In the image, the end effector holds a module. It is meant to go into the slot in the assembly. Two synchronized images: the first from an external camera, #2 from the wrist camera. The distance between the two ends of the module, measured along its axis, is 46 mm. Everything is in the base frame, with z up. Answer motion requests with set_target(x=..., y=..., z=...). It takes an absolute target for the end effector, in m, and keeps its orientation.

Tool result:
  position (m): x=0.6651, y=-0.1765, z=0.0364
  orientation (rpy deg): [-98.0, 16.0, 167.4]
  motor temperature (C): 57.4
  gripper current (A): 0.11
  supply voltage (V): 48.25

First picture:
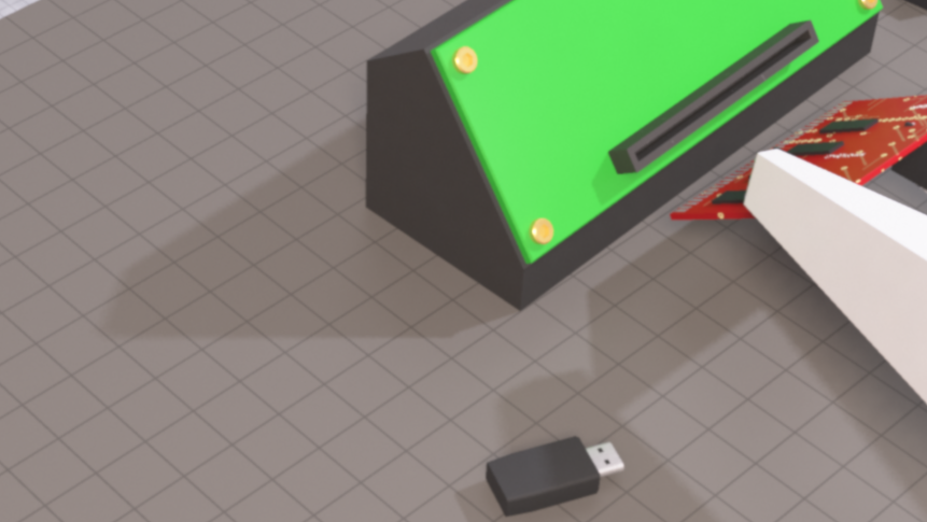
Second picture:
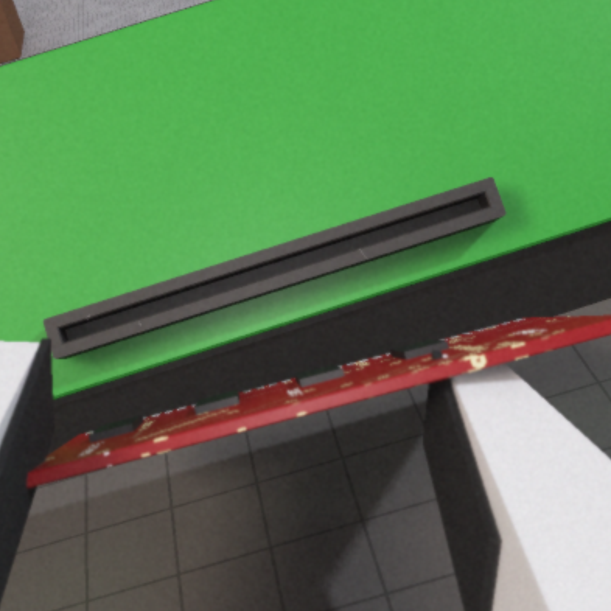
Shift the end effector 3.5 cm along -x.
set_target(x=0.6301, y=-0.1765, z=0.0364)
